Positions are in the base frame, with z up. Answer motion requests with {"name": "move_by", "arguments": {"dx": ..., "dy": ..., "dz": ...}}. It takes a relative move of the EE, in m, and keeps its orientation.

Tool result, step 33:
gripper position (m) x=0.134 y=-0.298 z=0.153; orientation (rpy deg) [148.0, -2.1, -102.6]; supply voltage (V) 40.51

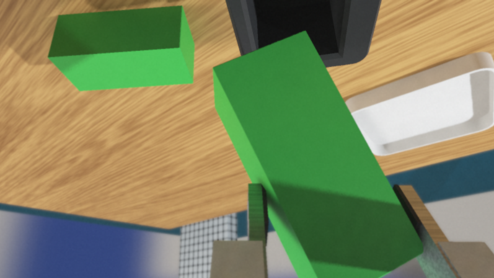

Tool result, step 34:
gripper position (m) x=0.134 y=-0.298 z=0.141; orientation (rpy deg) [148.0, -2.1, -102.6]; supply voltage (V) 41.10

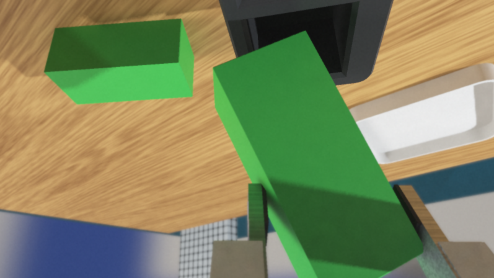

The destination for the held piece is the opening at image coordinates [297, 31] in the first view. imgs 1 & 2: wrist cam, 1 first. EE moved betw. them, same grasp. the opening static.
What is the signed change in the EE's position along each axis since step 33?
x=0.000 y=0.000 z=-0.012
